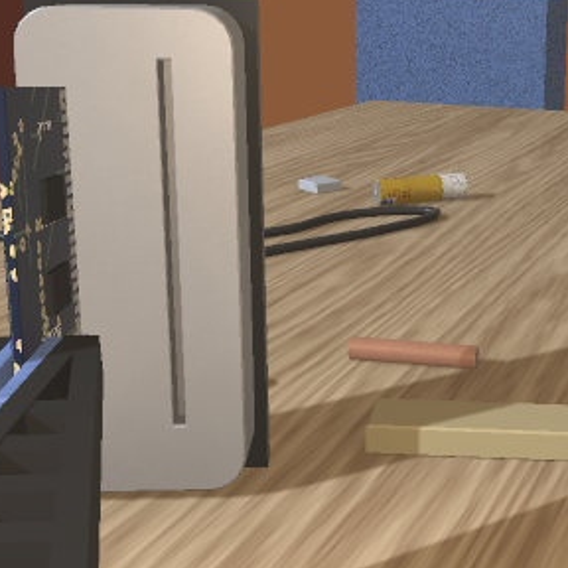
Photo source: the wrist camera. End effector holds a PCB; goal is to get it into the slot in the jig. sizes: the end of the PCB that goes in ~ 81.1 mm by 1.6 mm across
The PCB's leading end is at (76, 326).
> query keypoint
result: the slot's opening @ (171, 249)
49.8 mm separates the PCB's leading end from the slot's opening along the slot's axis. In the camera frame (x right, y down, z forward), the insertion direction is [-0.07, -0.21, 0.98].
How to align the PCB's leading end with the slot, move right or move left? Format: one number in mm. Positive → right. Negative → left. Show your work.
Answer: Leading end at (76, 326), slot at (171, 249)
Gap along the axis ≈ 49.8 mm
Pushed straight in, it lands at (142, 250)
Its miss has a component of 29.2 px left
Scale that way ≈ 4.68 px/mm
Offset = 29.2 / 4.68 = 6.2 mm
=> 6.2

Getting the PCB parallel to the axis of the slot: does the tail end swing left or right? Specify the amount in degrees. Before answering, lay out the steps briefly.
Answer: Leading end at (76, 326)
10 mm back along its center line: (62, 340)
If it were straight, that would be at (58, 346)
The difference has a component of 4.3 px right
At about 6.36 px/mm, that's 4.3 / 6.36 = 0.7 mm
Its tail end leans asin(0.7 / 10) = 4° that way, so its leading end points left
=> left, 4°

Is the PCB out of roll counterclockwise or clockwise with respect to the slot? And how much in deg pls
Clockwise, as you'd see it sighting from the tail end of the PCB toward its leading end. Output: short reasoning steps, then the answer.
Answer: Across its leading end, its midline runs from (61, 98) to (90, 543)
Matched to the slot, that would run from (68, 98) to (84, 544)
So it's rolled about 2° counterclockwise
=> counterclockwise, 2°

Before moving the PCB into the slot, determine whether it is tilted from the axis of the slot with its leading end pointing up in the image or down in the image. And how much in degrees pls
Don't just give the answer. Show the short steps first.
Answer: Leading end at (76, 326)
10 mm back along its center line: (62, 340)
If it were straight, that would be at (58, 346)
The difference has a component of 6.2 px up in the image
At about 5.91 px/mm, that's 6.2 / 5.91 = 1.0 mm
Its tail end leans asin(1.0 / 10) = 6° that way, so its leading end points down in the image
=> down, 6°
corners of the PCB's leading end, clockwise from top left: (56, 98), (66, 98), (95, 543), (85, 544)
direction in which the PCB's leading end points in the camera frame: [-0.14, -0.10, 0.99]
